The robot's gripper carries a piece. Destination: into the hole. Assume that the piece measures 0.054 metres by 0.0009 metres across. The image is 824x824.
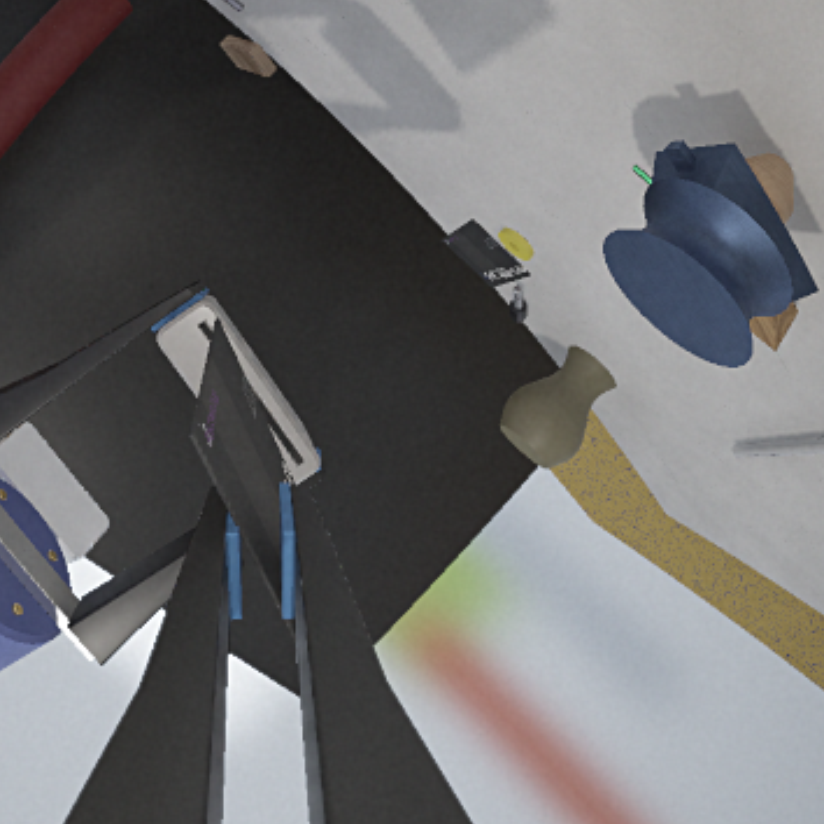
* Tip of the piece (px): (257, 404)
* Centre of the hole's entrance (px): (252, 394)
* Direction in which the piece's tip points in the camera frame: [-0.01, -0.48, 0.88]
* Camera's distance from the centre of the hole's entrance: 23.5 cm

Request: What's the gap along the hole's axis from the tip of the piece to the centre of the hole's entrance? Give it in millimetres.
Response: Unclear from nearly end-on: roughly 18 to 42 mm. A look from the side would help.
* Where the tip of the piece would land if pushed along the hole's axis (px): (252, 386)

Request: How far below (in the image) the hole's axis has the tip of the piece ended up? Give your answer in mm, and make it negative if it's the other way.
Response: -3

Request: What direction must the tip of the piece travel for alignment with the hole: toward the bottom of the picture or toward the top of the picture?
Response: Down

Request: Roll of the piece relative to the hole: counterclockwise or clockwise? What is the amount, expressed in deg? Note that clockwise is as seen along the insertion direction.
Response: 11 deg clockwise

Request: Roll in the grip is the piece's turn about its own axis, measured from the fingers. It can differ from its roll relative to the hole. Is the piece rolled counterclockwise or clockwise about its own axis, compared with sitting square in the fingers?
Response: Counterclockwise

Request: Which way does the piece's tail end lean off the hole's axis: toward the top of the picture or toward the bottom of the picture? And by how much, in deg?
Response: 8 deg down

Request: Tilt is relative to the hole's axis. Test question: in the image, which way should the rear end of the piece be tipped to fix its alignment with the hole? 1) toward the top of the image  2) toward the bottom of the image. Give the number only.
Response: 1

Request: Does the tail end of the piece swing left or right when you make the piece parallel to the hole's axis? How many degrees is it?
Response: 3 deg right
